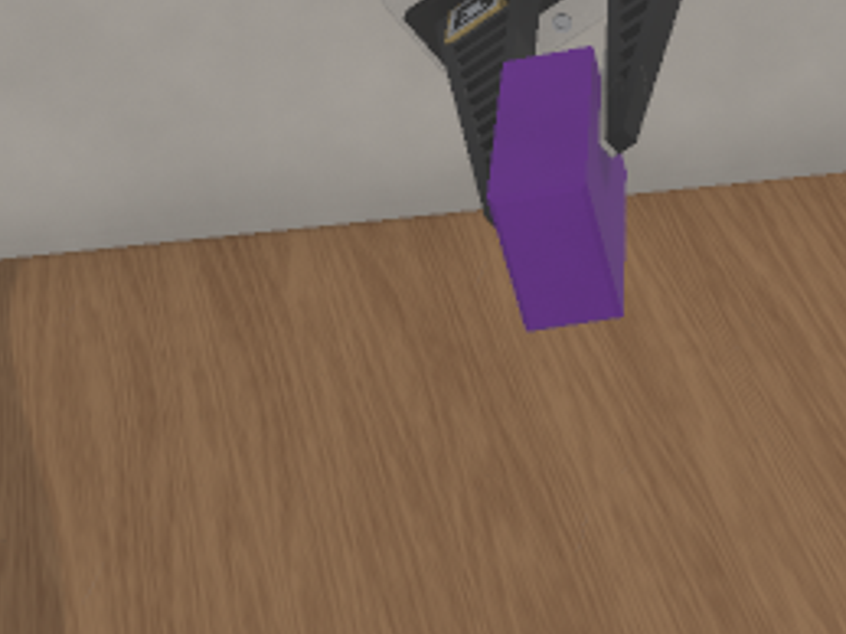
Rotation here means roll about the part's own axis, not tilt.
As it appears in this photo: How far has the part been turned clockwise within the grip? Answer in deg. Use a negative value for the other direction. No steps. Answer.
+24

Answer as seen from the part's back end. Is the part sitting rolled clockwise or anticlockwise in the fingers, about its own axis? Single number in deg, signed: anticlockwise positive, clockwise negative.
+24

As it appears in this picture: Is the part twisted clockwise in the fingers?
yes

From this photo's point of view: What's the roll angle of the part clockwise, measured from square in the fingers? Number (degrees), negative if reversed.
+24
